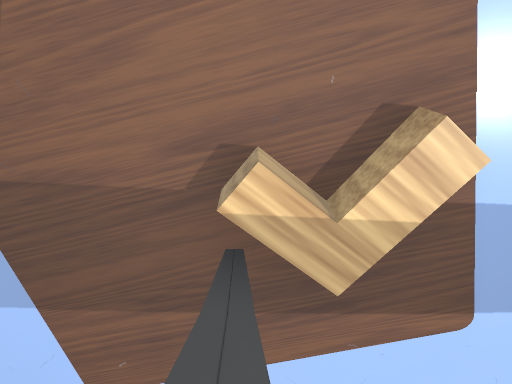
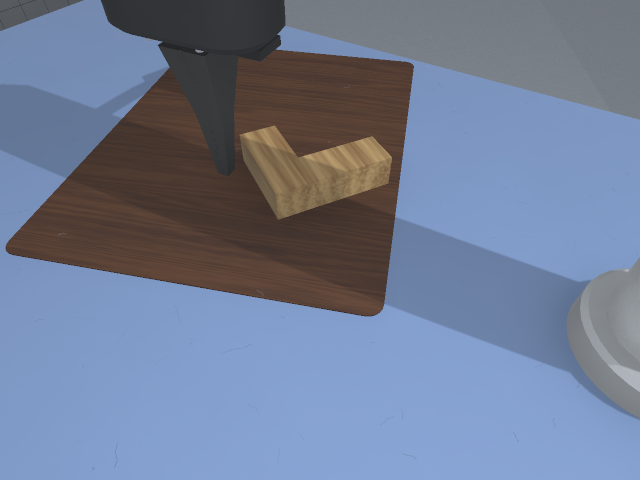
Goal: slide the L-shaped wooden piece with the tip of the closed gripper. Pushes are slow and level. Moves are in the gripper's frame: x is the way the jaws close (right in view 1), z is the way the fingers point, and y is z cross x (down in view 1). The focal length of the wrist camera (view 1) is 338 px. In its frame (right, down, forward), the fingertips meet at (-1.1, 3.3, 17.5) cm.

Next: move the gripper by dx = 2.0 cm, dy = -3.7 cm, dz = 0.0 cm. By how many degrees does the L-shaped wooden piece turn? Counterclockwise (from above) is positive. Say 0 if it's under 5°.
-22

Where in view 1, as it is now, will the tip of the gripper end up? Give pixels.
(275, 189)
